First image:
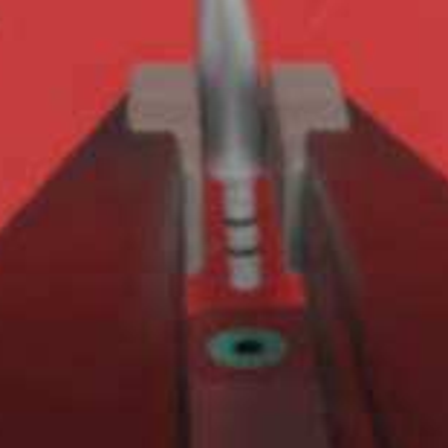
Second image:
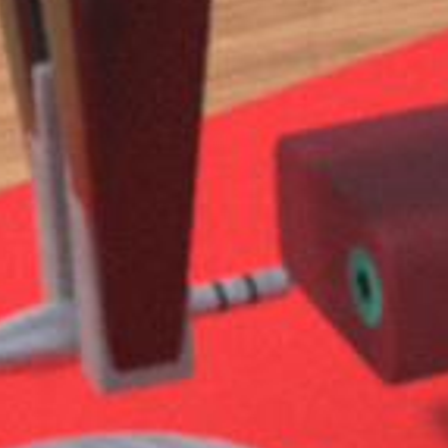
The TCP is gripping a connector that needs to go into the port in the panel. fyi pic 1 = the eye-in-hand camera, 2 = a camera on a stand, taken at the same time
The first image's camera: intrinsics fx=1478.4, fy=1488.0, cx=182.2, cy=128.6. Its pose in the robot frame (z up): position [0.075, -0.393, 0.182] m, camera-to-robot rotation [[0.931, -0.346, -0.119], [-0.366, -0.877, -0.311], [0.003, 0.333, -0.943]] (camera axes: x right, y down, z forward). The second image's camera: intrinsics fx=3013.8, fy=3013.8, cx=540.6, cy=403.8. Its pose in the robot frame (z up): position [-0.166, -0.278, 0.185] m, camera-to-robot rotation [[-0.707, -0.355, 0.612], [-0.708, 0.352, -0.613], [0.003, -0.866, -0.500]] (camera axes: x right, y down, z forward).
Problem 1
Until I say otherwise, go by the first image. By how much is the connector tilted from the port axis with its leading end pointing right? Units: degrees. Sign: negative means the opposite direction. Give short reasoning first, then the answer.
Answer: Leading end at (246, 286)
30 mm back along its center line: (224, 22)
If it were straight, that would be at (237, 21)
The difference has a component of 12.7 px left
At about 9.68 px/mm, that's 12.7 / 9.68 = 1.3 mm
Its tail end leans asin(1.3 / 30) = 2° that way, so its leading end points right
Answer: 2

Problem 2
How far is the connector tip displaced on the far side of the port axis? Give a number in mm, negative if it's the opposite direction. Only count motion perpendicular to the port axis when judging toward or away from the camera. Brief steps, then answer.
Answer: The first image: leading end at (246, 286), port at (248, 347)
The second image: leading end at (287, 280), port at (364, 285)
Let g be the gap along the axis, d the offset away from the first image's camera, and s the offset to the right in the first image
s ≈ 0.1 mm
In the first image it looks 6.7 mm out along the axis: 0.88 g + 0.47 d = 6.7
In the second image it looks -2.3 mm across the axis (down is positive): 0.86 d - 0.52 s = -2.3
Solving: g = 9.0 mm, d = -2.6 mm
Answer: -2.6
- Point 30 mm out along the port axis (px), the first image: (239, 95)
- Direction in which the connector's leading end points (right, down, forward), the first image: [0.09, 0.94, 0.33]
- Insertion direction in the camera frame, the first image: [0.05, 0.94, 0.33]
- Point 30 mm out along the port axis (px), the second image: (102, 343)
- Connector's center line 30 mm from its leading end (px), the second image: (22, 344)
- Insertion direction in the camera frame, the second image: [0.90, -0.22, 0.38]
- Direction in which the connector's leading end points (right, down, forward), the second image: [0.88, -0.24, 0.42]
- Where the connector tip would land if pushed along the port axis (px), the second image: (364, 264)
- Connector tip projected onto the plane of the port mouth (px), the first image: (249, 359)
